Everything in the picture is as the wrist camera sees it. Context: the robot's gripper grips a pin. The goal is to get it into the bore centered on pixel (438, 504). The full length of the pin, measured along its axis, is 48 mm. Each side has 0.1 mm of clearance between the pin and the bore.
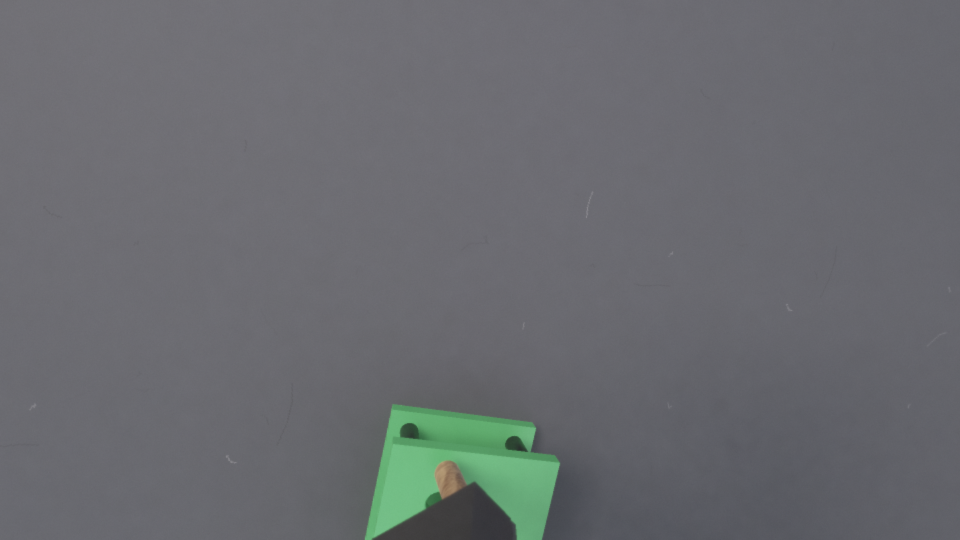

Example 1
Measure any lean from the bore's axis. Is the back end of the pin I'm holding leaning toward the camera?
Yes.

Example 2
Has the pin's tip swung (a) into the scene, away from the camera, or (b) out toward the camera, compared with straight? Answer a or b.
a

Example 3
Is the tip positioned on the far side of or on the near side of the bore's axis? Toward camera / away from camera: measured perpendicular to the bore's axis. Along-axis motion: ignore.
Near side

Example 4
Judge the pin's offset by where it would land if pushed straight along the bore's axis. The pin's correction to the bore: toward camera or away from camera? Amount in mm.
Away from camera, 9 mm.

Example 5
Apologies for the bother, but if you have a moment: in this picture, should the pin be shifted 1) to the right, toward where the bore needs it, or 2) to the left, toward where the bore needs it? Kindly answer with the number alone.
2

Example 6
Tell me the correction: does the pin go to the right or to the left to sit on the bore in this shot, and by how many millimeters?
To the left, 3 millimeters

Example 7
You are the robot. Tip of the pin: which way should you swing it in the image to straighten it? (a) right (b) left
a

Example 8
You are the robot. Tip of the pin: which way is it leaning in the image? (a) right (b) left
b

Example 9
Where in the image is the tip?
[447, 473]

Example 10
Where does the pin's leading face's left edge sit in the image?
[434, 477]

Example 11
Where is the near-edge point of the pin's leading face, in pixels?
[444, 460]

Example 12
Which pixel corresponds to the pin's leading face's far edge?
[449, 485]

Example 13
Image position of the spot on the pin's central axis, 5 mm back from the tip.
[450, 482]

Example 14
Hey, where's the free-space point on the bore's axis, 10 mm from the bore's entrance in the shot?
[443, 533]

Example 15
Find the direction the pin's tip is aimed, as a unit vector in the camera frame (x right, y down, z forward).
[-0.22, 0.04, 0.97]

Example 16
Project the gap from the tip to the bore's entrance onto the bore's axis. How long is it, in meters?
0.003 m

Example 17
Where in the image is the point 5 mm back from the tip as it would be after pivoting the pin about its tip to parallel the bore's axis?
[449, 486]

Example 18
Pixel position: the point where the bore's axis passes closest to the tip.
[439, 513]
